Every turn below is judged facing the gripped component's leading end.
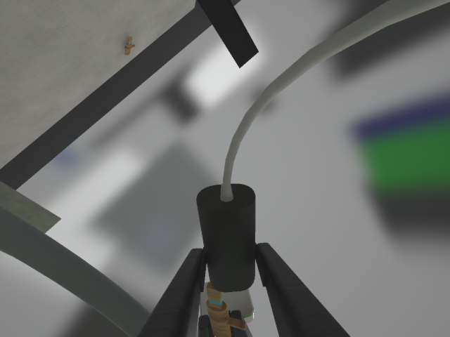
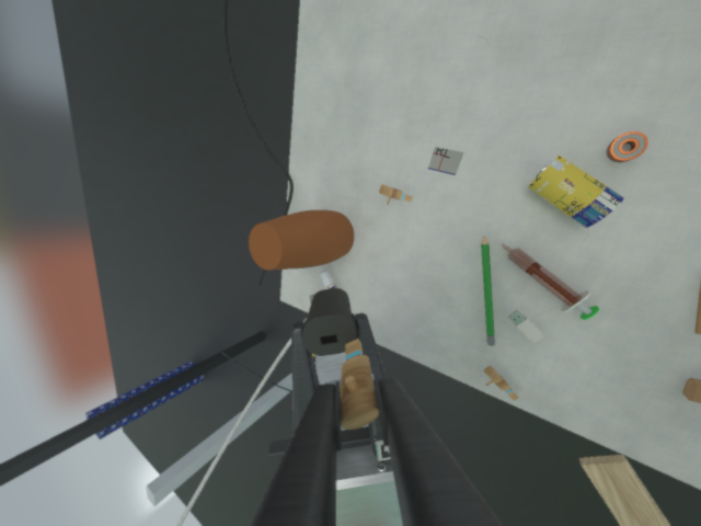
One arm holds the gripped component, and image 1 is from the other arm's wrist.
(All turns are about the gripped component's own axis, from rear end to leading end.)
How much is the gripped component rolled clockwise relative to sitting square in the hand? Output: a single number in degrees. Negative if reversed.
21
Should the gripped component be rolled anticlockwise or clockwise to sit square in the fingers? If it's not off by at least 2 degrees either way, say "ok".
Anticlockwise
